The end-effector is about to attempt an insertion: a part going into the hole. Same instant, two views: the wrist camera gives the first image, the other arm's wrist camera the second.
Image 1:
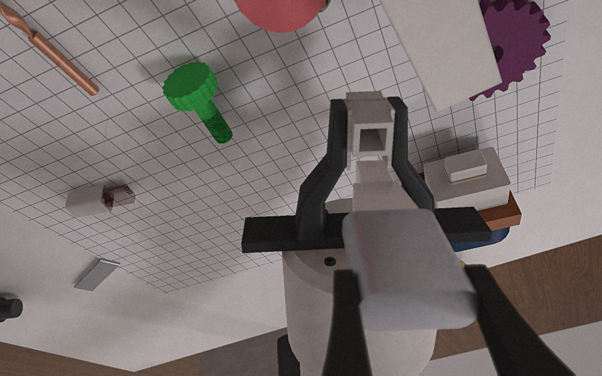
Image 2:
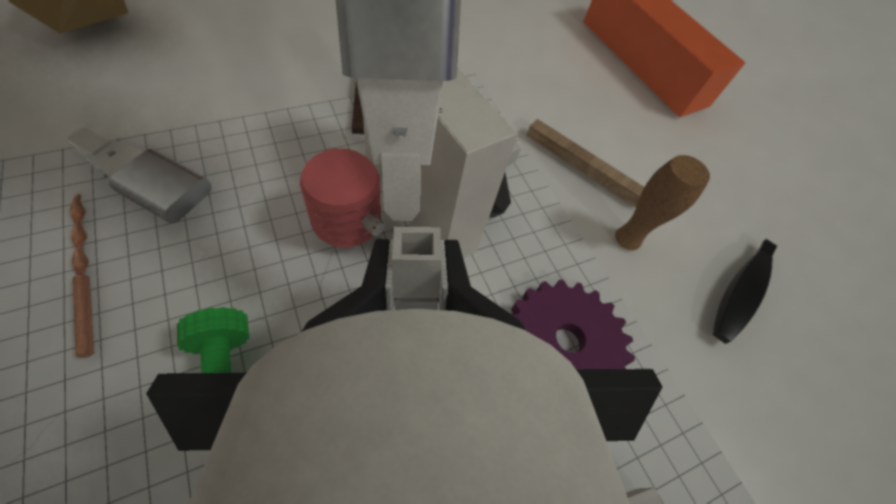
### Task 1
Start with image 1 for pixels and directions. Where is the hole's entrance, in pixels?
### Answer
(372, 140)
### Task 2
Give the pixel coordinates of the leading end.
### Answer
(367, 167)
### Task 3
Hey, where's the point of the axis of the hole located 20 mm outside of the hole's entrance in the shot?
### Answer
(382, 171)
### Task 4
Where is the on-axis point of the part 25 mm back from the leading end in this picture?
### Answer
(380, 203)
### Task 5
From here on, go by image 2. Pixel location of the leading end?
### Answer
(403, 216)
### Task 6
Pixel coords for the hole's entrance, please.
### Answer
(417, 242)
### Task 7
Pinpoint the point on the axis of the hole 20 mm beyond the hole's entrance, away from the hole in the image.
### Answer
(417, 189)
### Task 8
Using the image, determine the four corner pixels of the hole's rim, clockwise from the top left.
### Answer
(401, 231), (432, 232), (433, 254), (400, 254)
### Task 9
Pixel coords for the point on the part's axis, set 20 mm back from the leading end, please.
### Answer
(401, 147)
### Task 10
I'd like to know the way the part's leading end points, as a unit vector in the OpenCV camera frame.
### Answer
[-0.04, 0.82, 0.58]
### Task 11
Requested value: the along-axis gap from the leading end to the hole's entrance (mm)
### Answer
13.1
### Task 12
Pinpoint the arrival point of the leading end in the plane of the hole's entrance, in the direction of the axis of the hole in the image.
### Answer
(403, 249)
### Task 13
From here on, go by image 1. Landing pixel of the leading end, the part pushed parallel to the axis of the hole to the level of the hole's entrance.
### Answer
(361, 147)
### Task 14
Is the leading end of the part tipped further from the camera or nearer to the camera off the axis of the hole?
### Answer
further
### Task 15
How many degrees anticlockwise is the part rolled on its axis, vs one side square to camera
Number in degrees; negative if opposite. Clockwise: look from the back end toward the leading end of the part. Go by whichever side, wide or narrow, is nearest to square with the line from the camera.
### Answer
-20
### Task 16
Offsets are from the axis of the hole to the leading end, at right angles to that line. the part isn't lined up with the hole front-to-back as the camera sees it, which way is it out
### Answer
back, away from the camera
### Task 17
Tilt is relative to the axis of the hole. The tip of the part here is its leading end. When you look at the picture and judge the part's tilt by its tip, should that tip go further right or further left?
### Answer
The tip should go further right.
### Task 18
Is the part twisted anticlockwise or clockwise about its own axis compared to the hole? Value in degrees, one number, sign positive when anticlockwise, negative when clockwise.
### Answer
-1
